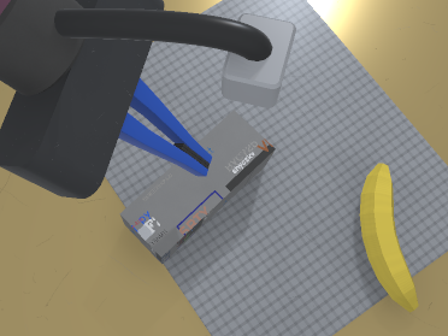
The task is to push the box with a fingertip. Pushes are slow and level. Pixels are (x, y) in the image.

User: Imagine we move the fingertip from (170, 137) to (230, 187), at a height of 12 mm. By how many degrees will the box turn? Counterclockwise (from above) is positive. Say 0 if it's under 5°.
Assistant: -36
